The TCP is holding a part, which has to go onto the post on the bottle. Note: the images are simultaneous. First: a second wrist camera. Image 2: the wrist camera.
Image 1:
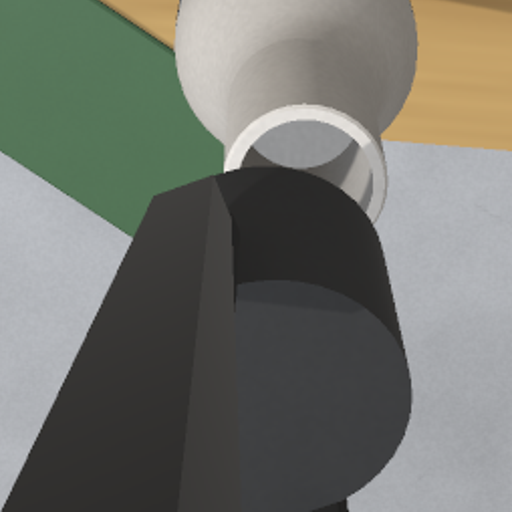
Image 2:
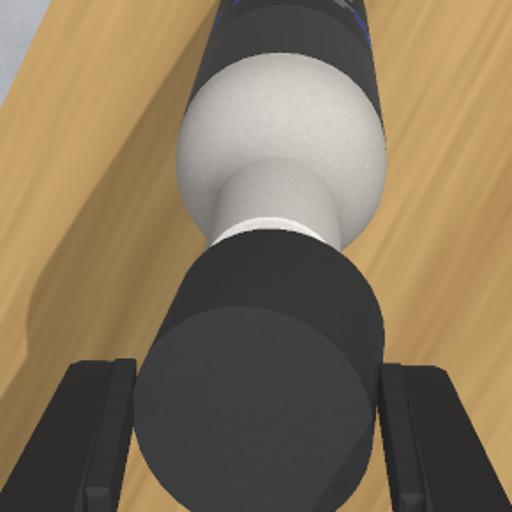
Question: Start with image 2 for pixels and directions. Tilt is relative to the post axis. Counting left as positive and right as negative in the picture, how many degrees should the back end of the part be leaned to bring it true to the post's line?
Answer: -6°

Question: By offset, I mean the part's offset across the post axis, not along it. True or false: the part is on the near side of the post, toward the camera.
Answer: True

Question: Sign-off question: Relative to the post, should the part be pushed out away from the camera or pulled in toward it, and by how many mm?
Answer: Out away from the camera, 4.1 mm

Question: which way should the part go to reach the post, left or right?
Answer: left

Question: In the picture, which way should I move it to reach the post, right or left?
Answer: left
